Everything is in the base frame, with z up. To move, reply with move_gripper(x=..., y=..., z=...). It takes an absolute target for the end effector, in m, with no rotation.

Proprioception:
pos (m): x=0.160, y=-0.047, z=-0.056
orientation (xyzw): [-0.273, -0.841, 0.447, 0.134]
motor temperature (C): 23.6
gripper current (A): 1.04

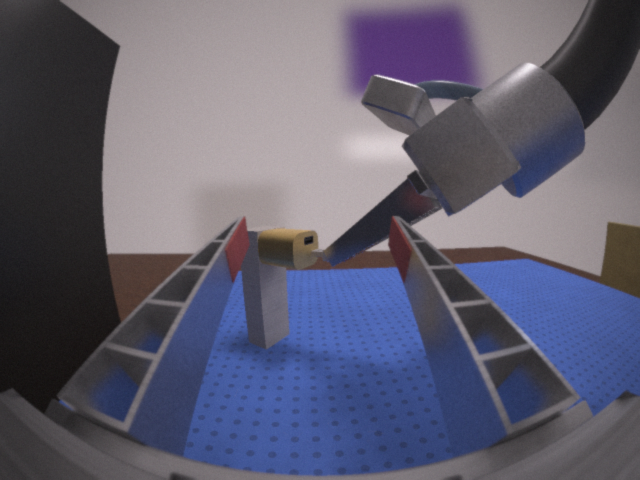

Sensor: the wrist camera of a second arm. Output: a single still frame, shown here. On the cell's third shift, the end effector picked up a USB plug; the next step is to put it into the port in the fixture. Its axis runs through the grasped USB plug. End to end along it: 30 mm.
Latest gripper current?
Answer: 1.04 A
